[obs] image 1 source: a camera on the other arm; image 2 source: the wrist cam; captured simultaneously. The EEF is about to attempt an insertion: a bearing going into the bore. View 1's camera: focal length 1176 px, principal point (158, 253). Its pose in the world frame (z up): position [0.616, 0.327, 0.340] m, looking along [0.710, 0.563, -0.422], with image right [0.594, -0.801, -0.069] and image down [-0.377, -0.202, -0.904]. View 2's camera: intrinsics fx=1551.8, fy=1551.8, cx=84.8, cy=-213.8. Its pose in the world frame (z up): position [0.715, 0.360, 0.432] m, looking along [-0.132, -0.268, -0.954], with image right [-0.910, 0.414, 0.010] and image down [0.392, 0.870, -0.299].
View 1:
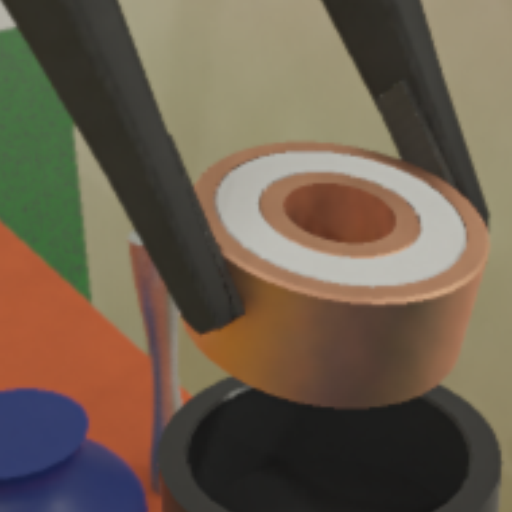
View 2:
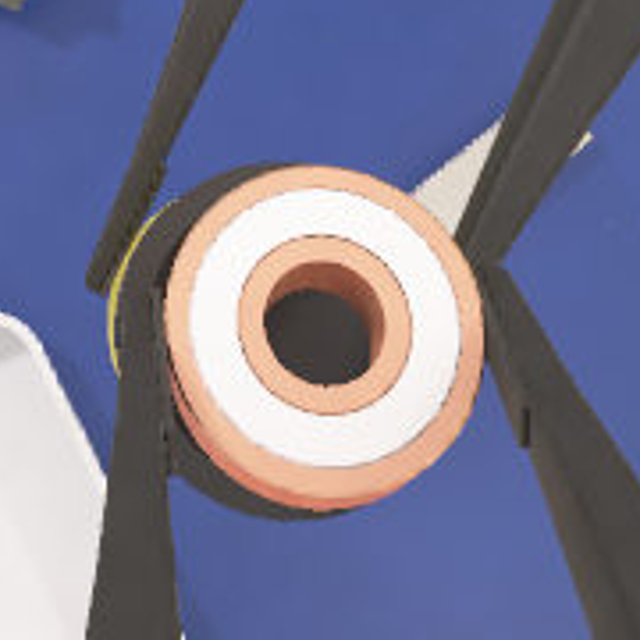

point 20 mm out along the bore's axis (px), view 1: (324, 258)
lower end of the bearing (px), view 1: (318, 314)
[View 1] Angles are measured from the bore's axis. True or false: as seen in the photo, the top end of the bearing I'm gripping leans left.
False
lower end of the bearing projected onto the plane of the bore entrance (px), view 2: (291, 339)
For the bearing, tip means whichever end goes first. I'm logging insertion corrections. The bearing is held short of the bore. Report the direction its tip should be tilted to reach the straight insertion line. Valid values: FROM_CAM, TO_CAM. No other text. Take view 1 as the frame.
TO_CAM
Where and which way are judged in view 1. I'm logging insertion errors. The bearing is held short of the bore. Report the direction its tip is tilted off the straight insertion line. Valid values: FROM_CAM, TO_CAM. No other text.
FROM_CAM
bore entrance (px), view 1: (326, 445)
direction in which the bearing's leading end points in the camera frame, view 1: [-0.09, 0.83, 0.55]
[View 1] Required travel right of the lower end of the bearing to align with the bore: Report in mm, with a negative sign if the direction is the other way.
0.5
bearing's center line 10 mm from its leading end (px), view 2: (323, 324)
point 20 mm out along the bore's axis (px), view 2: (319, 345)
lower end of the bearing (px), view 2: (314, 346)
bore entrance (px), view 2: (287, 335)
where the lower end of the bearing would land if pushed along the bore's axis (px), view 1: (320, 445)
